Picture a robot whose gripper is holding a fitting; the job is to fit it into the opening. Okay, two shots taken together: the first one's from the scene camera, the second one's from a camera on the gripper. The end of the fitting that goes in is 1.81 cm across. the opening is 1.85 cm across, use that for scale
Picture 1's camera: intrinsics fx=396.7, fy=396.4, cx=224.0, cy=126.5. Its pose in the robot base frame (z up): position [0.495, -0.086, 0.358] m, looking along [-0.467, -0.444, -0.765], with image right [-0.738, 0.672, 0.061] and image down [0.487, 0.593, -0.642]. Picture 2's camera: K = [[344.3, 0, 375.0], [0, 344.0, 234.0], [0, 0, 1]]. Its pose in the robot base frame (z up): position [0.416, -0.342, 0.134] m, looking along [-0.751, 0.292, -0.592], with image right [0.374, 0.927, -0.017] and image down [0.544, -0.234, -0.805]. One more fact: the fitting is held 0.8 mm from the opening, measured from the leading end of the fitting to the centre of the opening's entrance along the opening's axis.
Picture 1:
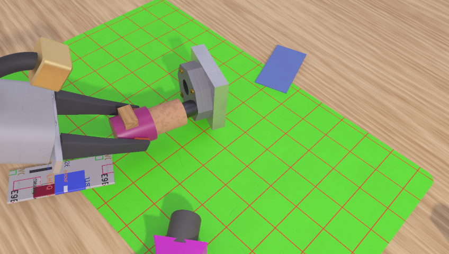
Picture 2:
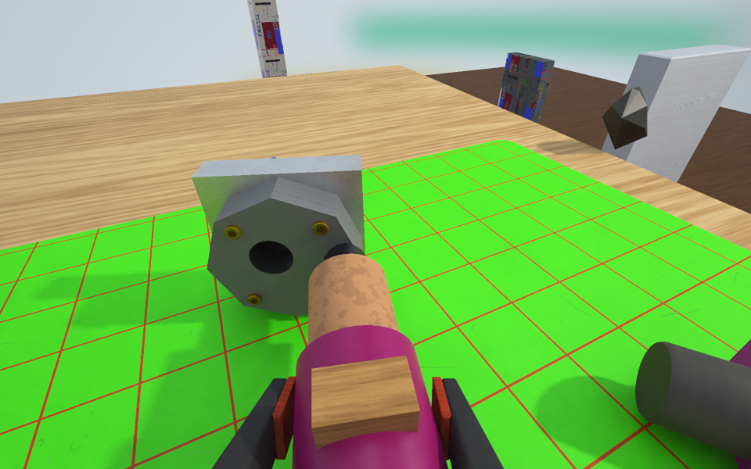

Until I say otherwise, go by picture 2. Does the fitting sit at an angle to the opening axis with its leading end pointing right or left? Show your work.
Leading end at (344,257)
50 mm back along its center line: (356,359)
If it were straight, that would be at (342,360)
The difference has a component of 13.6 px right
At about 3.16 px/mm, that's 13.6 / 3.16 = 4.3 mm
Its tail end leans asin(4.3 / 50) = 5° that way, so its leading end points left
Final answer: left
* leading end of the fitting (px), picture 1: (194,106)
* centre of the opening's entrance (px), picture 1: (185,87)
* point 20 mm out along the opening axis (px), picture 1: (168,91)
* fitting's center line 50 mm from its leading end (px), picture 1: (152,122)
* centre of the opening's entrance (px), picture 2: (271,258)
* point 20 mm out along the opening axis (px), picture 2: (261,292)
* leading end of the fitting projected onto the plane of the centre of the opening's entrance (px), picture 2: (344,255)
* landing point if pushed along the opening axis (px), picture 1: (195,106)
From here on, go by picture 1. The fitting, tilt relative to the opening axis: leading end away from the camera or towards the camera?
away
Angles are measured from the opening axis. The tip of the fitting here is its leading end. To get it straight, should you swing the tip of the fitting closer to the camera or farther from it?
closer
